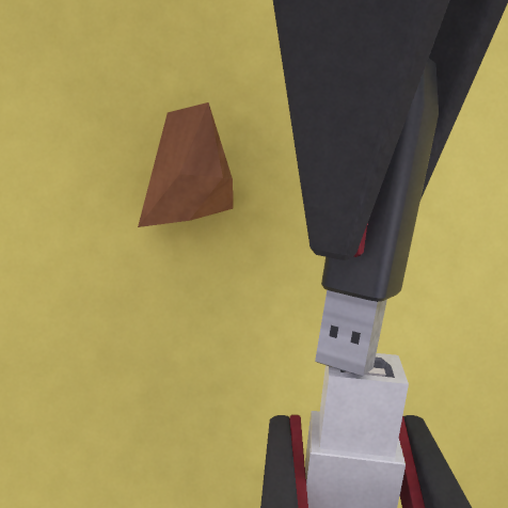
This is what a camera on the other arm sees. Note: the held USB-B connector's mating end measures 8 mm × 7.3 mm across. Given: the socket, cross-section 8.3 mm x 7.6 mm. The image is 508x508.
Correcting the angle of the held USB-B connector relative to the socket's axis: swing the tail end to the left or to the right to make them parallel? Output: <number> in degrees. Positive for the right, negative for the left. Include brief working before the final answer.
Leading end at (347, 364)
20 mm back along its center line: (370, 238)
If it were straight, that would be at (364, 238)
The difference has a component of 5.8 px to the right
At about 6.96 px/mm, that's 5.8 / 6.96 = 0.8 mm
Its tail end leans asin(0.8 / 20) = 2° that way, so its leading end points to the left
So: -2
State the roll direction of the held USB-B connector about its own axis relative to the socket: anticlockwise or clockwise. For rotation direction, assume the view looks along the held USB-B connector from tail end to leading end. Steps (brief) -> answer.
Across its leading end, its midline runs from (324, 357) to (371, 371)
Matched to the socket, that would run from (322, 360) to (372, 367)
So it's rolled about 26° clockwise
So: Clockwise
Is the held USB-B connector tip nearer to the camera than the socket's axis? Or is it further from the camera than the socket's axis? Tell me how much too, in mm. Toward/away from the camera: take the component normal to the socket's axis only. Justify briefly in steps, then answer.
Leading end at (347, 364), socket at (365, 365)
Gap along the axis ≈ 0.5 mm
Pushed straight in, it lands at (346, 366)
Its miss has a component of 4.5 px nearer to the camera
Scale that way ≈ 2.45 px/mm
Offset = 4.5 / 2.45 = 1.8 mm
So: 1.8 mm nearer
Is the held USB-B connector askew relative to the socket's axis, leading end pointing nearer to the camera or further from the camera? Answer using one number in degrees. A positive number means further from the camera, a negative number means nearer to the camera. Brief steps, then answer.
Leading end at (347, 364)
20 mm back along its center line: (370, 238)
If it were straight, that would be at (364, 238)
The difference has a component of 1.8 px further from the camera
At about 1.27 px/mm, that's 1.8 / 1.27 = 1.4 mm
Its tail end leans asin(1.4 / 20) = 4° that way, so its leading end points nearer to the camera
So: -4
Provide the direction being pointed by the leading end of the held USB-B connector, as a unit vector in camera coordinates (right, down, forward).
[-0.12, 0.94, 0.31]
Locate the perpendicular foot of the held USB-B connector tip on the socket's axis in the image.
(365, 362)
